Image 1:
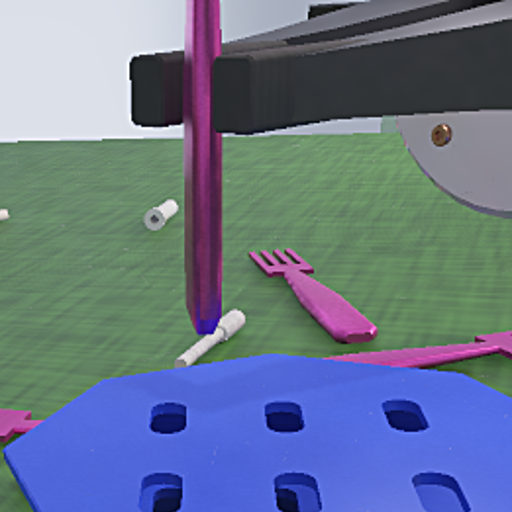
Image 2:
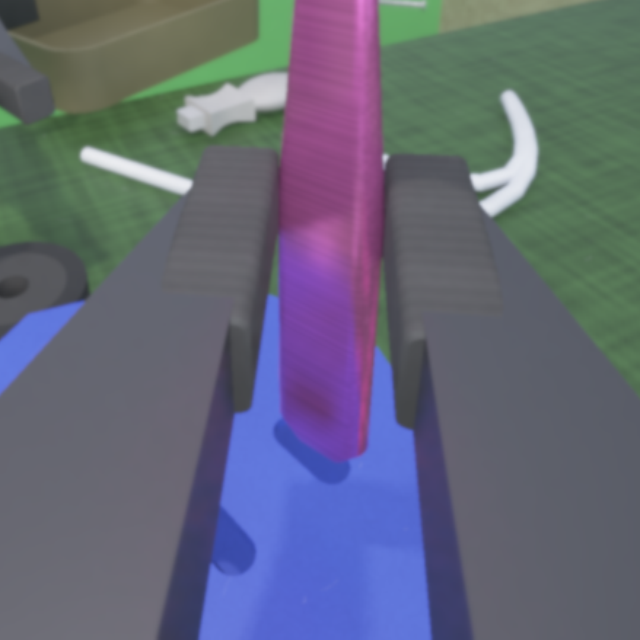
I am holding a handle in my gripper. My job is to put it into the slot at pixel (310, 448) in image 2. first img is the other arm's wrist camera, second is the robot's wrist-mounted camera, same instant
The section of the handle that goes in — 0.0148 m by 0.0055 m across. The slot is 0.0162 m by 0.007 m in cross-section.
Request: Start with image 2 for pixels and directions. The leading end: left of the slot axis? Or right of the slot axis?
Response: Right

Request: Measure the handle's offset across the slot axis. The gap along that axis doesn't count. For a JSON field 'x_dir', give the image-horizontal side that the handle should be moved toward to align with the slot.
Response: left

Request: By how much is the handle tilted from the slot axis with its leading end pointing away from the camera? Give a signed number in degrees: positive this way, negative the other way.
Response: 0

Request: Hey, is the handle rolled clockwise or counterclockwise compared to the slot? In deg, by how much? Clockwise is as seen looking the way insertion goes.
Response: Counterclockwise, 10 degrees

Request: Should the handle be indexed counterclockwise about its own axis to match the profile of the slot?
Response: No

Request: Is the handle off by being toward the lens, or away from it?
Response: Toward the lens, 11 mm.

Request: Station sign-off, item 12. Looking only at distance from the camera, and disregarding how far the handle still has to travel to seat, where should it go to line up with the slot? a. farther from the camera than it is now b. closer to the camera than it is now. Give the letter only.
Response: a

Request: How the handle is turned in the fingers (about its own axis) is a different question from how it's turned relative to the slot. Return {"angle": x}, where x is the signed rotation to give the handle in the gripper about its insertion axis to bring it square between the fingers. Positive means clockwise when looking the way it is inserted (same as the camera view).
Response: {"angle": -31}

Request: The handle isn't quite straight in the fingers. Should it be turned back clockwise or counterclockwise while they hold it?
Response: It should be turned back counterclockwise, 31 degrees.
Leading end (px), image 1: [203, 328]
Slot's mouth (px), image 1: [168, 417]
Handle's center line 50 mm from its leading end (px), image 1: [202, 52]
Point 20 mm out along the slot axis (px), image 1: [166, 319]
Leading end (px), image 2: [322, 443]
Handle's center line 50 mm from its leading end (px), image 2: [330, 162]
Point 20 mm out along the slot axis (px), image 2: [312, 366]
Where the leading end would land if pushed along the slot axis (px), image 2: [320, 506]
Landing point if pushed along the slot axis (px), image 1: [203, 401]
